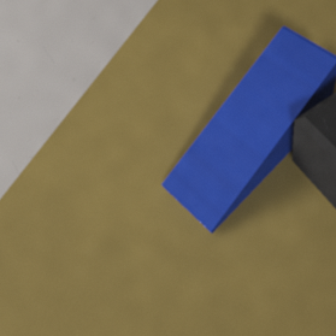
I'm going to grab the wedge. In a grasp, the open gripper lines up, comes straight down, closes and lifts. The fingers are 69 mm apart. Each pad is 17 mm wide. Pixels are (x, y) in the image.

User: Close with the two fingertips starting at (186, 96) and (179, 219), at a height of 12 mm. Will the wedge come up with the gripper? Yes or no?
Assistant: No
